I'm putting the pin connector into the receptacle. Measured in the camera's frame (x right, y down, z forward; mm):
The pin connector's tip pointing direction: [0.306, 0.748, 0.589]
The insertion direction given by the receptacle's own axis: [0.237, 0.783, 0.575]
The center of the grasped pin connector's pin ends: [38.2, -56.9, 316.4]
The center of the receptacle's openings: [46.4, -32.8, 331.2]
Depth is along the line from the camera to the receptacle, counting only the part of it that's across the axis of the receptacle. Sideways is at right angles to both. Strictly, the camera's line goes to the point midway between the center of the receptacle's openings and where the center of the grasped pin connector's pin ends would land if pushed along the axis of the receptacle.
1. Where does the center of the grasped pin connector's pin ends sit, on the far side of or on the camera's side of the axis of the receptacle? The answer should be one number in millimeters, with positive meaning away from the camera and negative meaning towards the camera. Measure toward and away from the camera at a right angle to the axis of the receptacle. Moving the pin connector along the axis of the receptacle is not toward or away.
2
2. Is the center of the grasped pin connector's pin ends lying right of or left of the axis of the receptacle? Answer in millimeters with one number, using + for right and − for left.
-1
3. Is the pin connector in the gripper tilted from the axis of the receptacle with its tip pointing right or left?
right
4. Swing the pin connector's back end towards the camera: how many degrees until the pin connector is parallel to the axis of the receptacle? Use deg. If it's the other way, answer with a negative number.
-2
